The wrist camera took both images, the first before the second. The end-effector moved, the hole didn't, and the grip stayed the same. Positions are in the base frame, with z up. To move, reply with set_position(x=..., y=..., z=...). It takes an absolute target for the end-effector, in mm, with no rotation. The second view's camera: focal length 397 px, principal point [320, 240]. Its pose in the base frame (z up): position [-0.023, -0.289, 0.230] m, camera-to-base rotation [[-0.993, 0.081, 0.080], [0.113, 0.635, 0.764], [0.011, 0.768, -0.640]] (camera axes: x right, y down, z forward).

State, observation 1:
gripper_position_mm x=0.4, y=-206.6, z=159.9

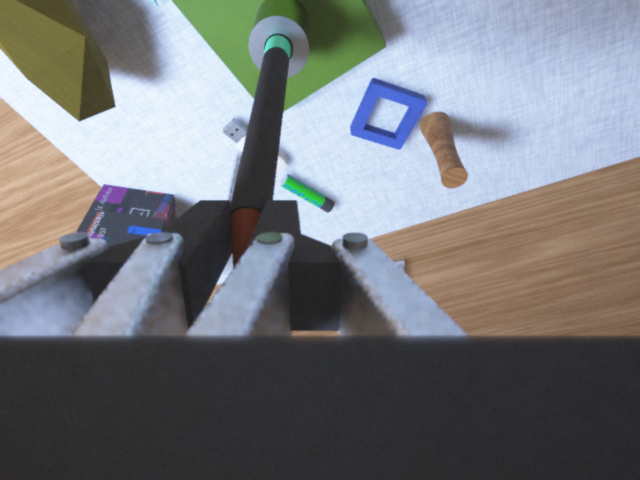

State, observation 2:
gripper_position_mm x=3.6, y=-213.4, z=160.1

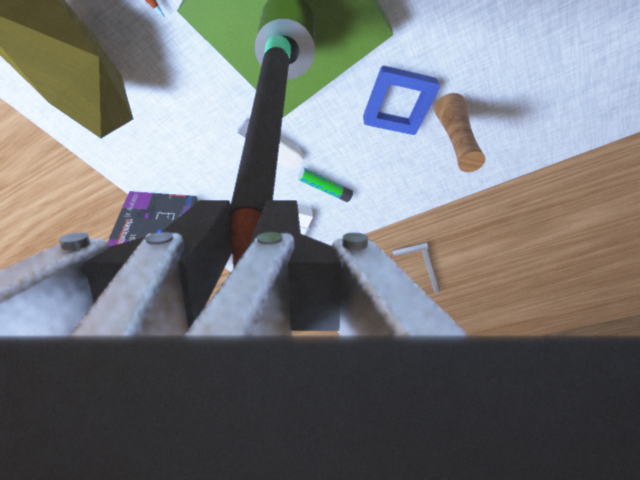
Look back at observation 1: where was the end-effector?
x=0.4, y=-206.6, z=159.9
